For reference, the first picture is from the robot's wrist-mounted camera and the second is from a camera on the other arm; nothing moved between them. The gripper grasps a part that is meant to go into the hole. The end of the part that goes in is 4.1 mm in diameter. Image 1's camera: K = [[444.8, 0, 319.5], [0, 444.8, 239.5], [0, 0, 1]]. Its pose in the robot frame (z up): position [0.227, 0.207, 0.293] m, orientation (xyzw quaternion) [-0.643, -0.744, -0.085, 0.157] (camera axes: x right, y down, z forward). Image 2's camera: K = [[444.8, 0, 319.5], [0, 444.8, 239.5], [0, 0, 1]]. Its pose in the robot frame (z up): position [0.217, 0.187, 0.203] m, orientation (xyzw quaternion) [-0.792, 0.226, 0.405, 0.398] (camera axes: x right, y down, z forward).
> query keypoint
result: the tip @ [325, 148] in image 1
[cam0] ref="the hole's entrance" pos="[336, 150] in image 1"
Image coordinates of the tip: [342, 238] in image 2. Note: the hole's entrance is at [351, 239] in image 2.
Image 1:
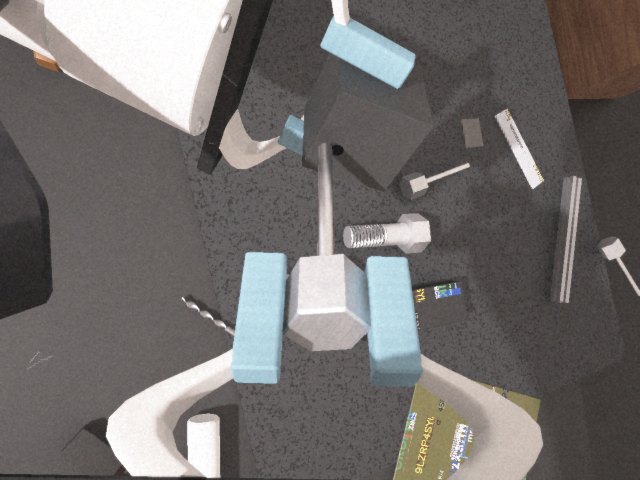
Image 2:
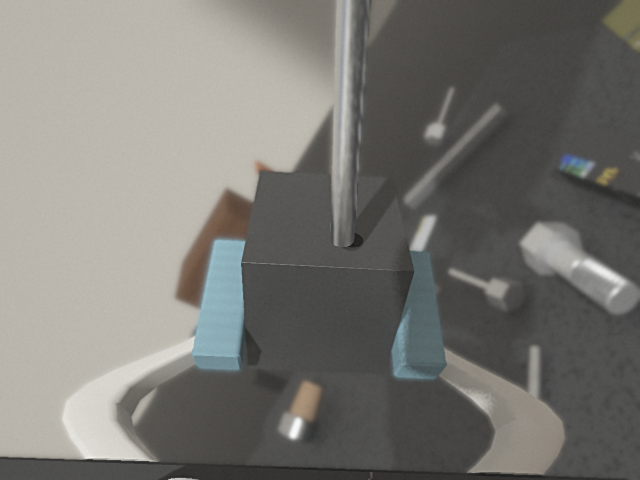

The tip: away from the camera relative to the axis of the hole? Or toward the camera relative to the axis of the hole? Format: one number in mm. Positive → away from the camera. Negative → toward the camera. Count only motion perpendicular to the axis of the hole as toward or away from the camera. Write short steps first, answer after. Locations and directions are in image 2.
Image 2: tip at [342, 238], hole at [351, 239]
Image 1: tip at [325, 148], hole at [336, 150]
Let g be the gap along the axis, d the offset away from image 2's camera, and s the offset to the right in image 2
s ≈ -1.7 mm
In image 2 it looks -0.1 mm out along the axis: 0.77 g + 0.64 d + 0.01 s = -0.1
In image 1 it looks -3.4 mm across the axis (right is positive): 0.84 d - 0.55 s = -3.4
Solving: g = 4.2 mm, d = -5.2 mm
Answer: -5.2

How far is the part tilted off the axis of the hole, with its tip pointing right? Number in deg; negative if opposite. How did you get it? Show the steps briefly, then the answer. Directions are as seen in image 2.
Tip at [342, 238]
30 mm back along its center line: [351, 55]
If it were straight, that would be at [366, 54]
The difference has a component of 15.0 px left
At about 8.1 px/mm, that's 15.0 / 8.1 = 1.9 mm
Its rear end leans asin(1.9 / 30) = 4° that way, so its tip points right
Answer: +4

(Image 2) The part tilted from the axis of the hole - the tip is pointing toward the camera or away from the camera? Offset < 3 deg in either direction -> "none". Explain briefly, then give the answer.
If it were straight, the part would be seen about 50° from end-on
It's seen about 49° from end-on
Its rear end leans 50 - 49 = 1° toward the camera, so its tip points away from the camera
Answer: none
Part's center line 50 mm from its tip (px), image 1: [326, 289]
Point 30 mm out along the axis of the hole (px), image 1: [338, 226]
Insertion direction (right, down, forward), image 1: [0.01, -0.79, 0.61]
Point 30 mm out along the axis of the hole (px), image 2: [376, 74]
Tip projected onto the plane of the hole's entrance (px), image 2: [339, 256]
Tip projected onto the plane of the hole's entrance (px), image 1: [325, 139]

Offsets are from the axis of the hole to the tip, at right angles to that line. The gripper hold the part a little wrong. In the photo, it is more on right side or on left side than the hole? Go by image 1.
Left side

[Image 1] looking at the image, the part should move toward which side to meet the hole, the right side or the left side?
the right side
